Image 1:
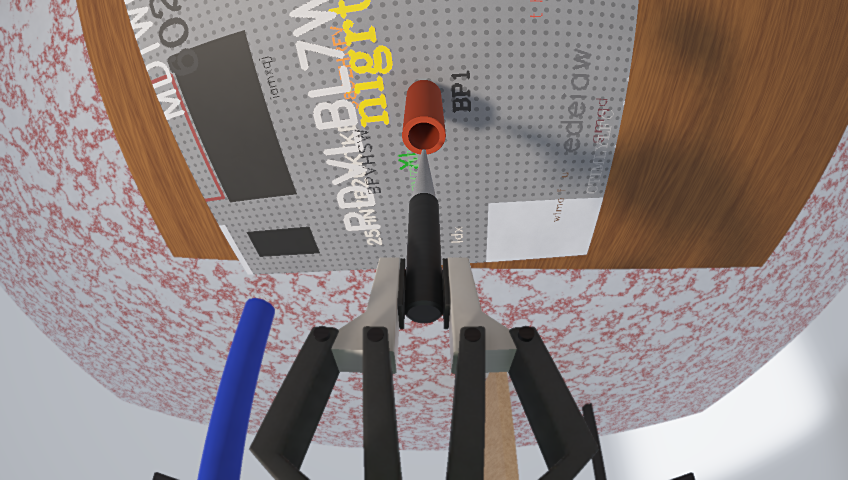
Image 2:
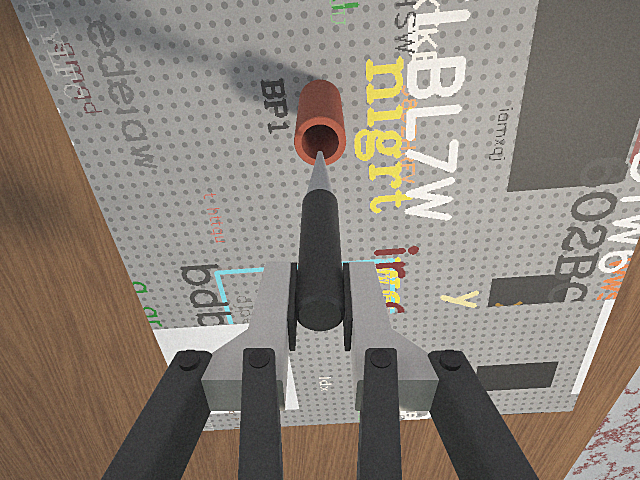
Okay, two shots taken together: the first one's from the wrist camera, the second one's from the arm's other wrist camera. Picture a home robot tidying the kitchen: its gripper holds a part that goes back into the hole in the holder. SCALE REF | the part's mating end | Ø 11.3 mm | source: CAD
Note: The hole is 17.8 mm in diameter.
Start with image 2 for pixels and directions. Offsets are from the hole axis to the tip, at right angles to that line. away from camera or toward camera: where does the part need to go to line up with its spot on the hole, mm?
away from camera, 1 mm
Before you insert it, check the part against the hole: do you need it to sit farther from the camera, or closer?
Farther
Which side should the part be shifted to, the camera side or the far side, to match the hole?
The far side, 1 mm.
